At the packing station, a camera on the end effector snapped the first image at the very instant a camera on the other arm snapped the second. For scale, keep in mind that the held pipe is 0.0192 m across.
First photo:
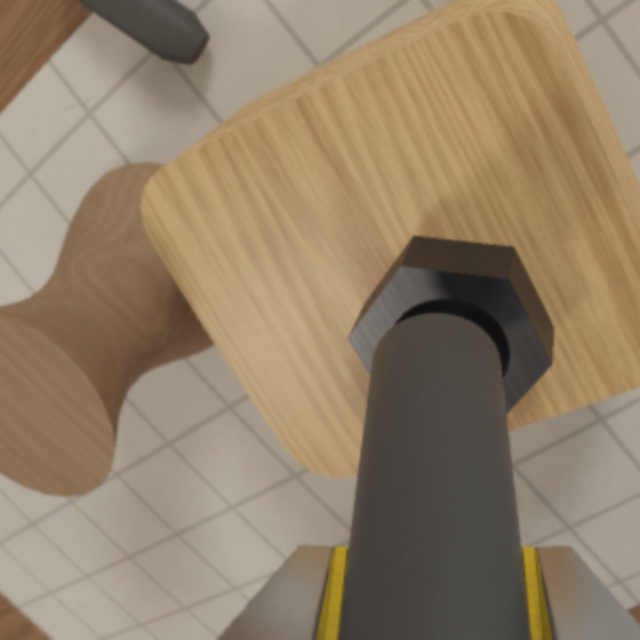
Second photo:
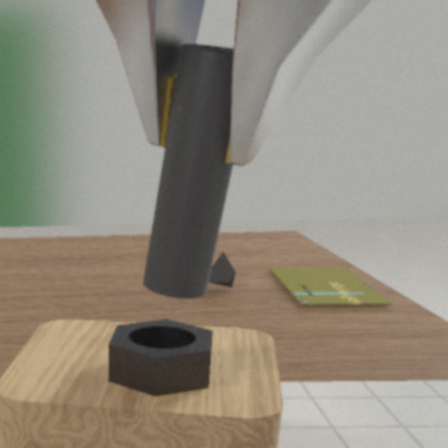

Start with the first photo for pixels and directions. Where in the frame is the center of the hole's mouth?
(448, 352)

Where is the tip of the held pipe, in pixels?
(436, 369)

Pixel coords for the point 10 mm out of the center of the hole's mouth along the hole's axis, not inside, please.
(440, 385)

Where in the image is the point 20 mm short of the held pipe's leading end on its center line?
(435, 453)

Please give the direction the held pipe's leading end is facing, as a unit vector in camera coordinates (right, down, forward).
[0.00, -0.35, 0.94]

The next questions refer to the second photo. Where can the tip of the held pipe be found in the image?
(174, 286)

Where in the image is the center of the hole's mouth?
(161, 336)

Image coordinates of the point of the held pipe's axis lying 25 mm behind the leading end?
(190, 202)

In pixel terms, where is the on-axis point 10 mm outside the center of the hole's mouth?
(163, 304)

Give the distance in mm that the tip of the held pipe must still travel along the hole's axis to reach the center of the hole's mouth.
14 mm

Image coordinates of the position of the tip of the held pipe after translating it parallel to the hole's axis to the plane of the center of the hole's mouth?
(172, 331)

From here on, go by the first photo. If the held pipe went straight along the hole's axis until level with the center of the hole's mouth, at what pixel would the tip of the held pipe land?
(449, 321)

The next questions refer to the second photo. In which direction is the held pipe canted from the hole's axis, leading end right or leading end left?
Left

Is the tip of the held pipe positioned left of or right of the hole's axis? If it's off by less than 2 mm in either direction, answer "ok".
Right

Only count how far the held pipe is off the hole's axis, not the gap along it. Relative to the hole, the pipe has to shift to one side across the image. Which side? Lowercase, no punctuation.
left

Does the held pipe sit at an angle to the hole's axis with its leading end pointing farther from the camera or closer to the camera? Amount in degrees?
4° farther

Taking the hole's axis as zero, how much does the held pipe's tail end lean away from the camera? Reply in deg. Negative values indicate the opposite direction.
-4

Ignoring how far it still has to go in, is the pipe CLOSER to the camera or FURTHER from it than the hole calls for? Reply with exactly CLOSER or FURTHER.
FURTHER

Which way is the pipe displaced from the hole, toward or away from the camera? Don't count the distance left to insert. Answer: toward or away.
away
